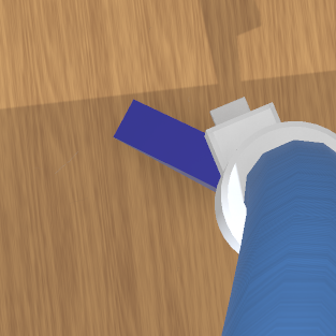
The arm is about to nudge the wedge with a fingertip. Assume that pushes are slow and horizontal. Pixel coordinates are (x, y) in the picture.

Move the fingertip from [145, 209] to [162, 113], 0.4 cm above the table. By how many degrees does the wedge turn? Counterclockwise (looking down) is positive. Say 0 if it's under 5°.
-43
